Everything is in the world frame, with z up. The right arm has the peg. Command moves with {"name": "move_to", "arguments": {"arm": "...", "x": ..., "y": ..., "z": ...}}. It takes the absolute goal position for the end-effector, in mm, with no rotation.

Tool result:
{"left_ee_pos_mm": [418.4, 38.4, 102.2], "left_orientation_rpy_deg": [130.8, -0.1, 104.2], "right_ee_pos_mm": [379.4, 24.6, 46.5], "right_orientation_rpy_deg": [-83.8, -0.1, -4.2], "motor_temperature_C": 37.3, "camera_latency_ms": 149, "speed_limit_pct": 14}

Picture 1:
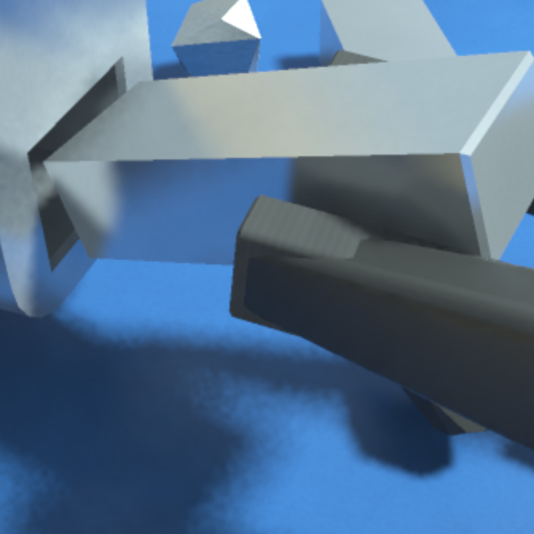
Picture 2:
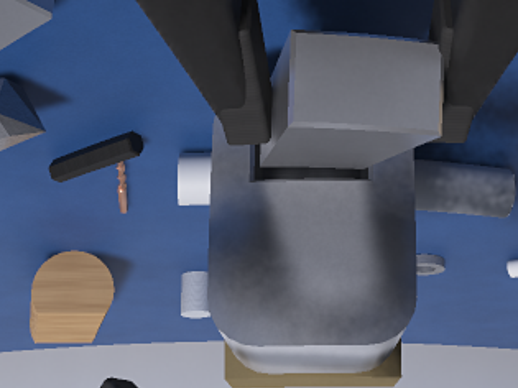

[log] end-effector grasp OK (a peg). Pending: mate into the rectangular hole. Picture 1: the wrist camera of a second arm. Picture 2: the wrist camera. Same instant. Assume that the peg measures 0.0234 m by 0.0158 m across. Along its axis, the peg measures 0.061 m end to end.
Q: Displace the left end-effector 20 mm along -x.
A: {"name": "move_to", "arguments": {"arm": "left", "x": 398.4, "y": 38.4, "z": 102.2}}
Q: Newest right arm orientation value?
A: [-83.8, -0.1, -4.2]
